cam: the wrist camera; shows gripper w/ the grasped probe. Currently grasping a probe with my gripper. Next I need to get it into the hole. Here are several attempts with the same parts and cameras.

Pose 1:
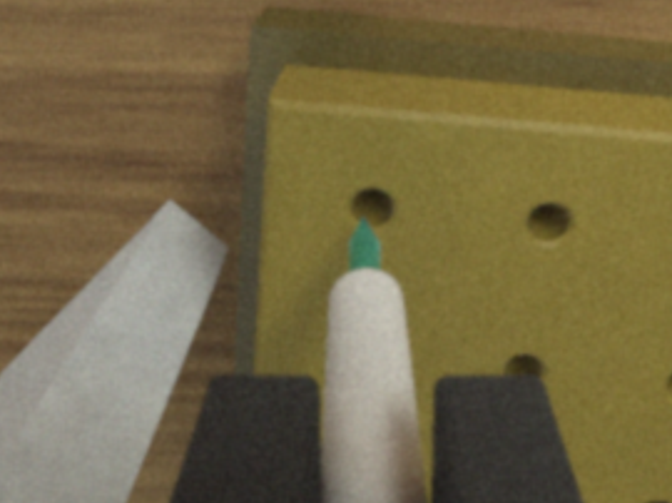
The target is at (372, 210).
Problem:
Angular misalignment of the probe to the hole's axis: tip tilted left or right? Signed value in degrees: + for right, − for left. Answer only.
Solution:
-3
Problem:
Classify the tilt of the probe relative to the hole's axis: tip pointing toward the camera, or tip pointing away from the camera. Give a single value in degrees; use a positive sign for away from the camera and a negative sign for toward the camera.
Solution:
0

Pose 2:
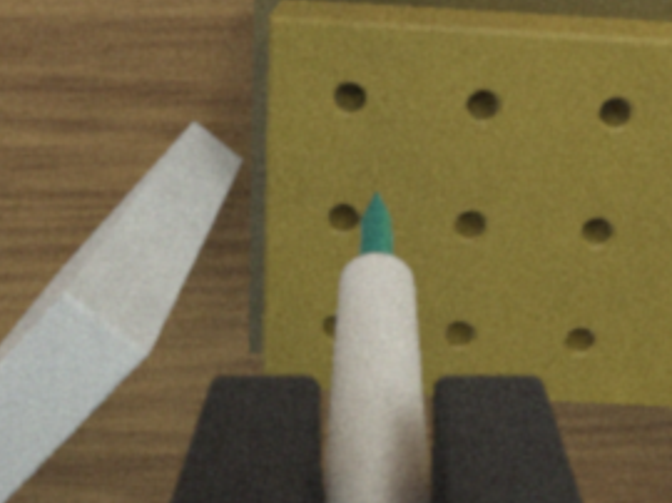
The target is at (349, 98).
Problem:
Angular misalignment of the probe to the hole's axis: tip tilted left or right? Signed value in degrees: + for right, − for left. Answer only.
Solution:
-1
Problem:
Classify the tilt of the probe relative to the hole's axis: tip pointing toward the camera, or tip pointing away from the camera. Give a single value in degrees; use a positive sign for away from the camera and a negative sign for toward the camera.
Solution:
-6

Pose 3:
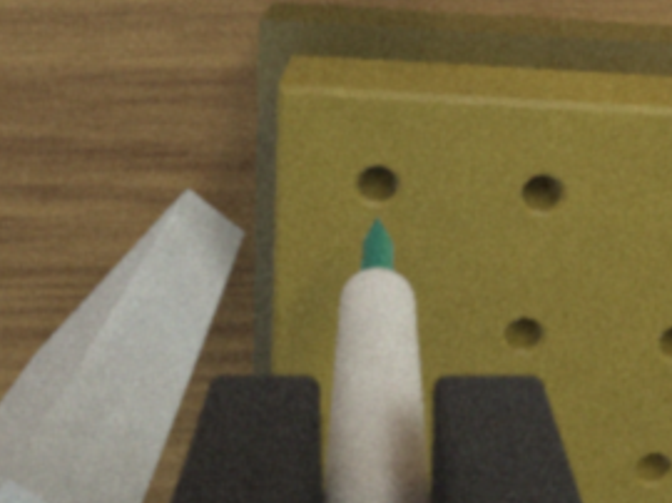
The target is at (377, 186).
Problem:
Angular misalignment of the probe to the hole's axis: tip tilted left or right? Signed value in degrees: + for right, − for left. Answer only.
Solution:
0
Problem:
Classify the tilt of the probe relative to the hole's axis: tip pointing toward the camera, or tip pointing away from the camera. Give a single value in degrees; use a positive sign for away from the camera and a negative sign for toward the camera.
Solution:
0

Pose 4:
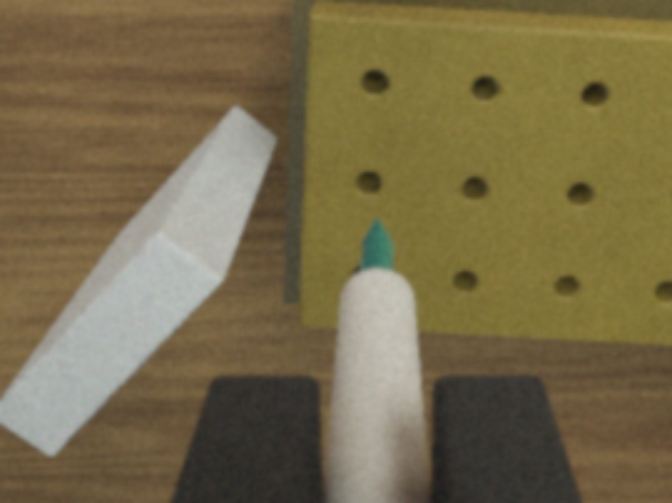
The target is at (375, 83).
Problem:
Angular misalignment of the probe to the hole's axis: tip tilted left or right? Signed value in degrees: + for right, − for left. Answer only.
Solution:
0
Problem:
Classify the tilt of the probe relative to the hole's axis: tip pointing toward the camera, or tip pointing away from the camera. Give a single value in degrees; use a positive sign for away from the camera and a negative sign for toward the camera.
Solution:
0

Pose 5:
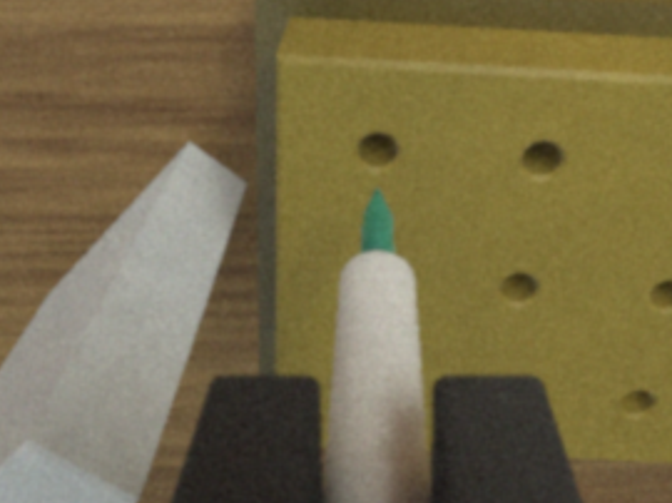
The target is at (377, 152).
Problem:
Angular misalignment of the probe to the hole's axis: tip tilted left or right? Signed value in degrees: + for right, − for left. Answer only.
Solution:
0
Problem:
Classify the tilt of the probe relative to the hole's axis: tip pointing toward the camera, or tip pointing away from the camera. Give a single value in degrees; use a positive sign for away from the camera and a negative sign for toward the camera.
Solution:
0

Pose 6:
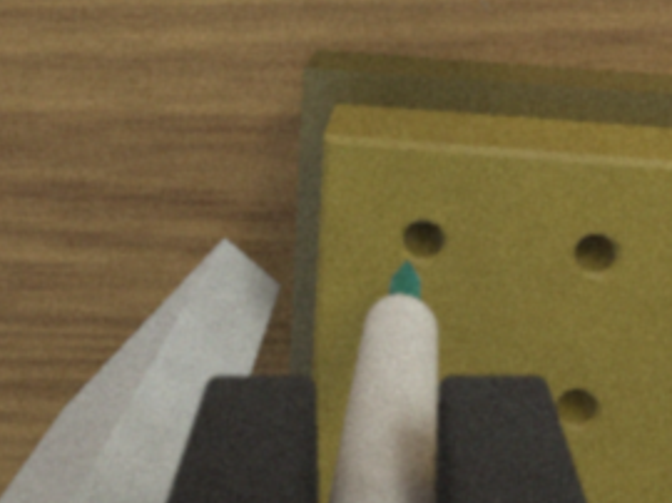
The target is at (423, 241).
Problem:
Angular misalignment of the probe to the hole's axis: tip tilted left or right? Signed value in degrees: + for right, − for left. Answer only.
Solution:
3
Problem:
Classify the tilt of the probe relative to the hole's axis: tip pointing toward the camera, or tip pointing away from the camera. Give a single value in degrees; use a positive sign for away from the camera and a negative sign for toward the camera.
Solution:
5

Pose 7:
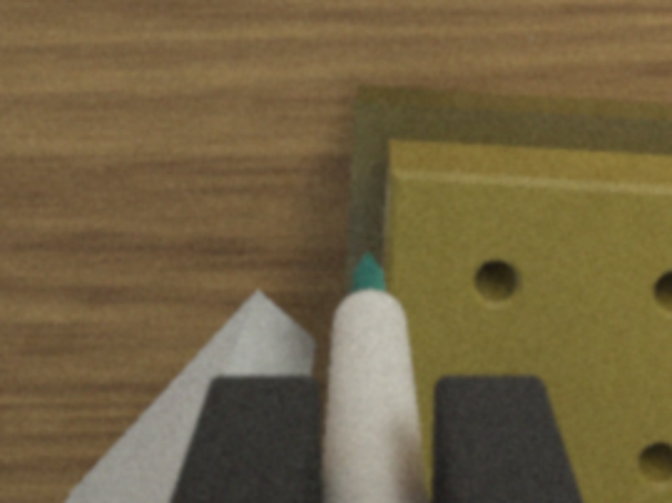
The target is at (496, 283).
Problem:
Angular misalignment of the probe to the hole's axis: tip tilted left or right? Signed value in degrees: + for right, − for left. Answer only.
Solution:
-1
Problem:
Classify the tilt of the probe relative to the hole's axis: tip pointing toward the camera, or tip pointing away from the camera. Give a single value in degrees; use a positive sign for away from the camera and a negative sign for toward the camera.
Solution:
-2
